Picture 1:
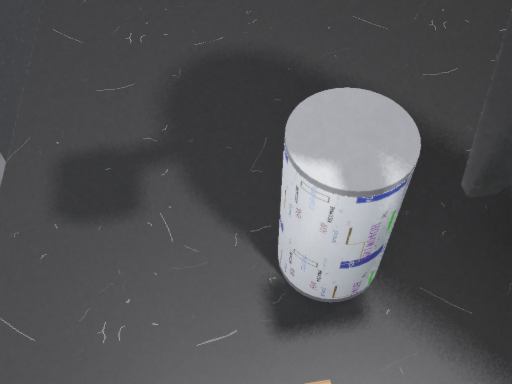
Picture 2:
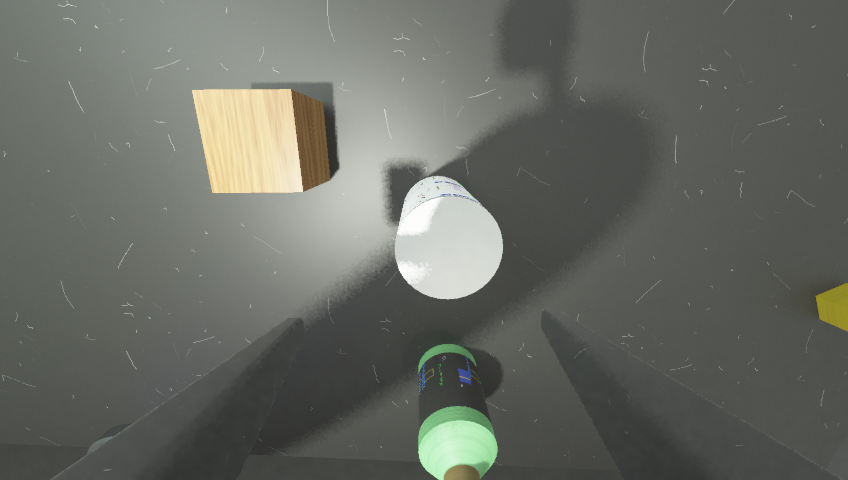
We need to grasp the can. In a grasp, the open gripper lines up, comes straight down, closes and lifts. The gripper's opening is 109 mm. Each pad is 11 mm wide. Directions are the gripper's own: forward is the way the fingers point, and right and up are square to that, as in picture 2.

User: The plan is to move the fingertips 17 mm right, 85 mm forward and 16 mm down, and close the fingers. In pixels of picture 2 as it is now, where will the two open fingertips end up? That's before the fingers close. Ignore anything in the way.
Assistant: (370, 280) and (520, 276)

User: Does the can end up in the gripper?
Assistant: No.

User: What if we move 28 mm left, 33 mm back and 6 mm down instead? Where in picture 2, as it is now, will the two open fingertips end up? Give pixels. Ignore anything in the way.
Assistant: (199, 393) and (497, 382)

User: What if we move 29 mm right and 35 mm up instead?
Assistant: (360, 252) and (614, 244)

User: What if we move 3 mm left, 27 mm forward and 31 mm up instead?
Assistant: (307, 245) and (521, 238)

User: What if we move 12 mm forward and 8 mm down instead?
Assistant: (314, 328) and (531, 320)

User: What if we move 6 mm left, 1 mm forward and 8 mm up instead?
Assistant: (288, 310) and (528, 302)

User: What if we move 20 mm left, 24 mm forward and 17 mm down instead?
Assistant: (286, 332) and (486, 325)

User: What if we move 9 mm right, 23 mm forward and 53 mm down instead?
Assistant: (346, 386) and (535, 379)
